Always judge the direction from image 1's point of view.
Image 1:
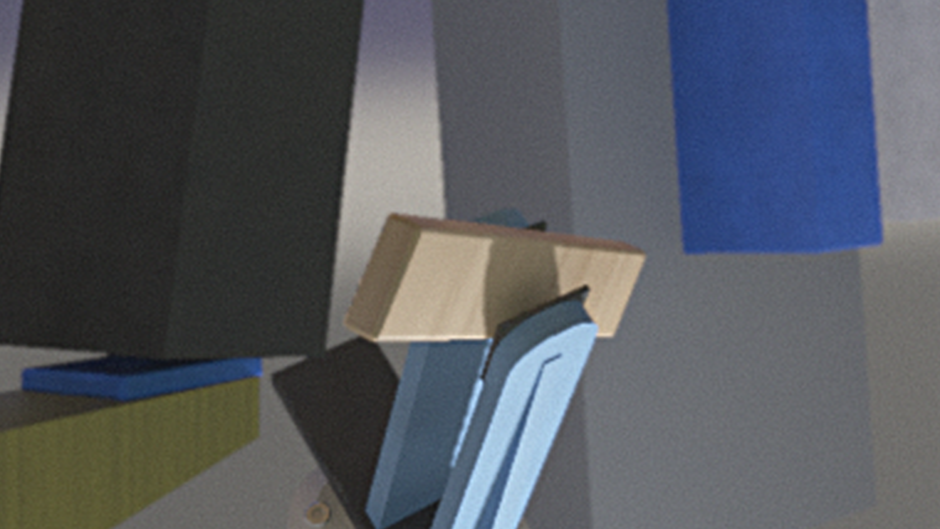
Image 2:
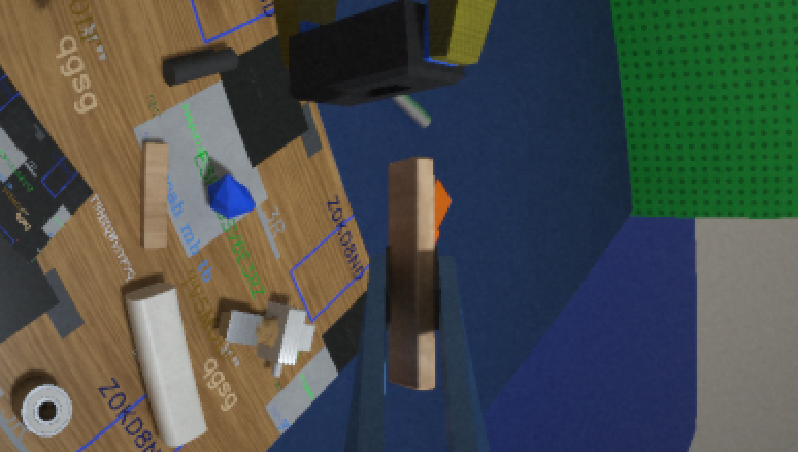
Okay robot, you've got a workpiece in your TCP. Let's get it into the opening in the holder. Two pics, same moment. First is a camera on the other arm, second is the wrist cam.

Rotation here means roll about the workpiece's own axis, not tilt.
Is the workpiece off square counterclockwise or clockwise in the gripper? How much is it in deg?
29° counterclockwise
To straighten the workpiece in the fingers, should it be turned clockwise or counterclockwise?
Clockwise
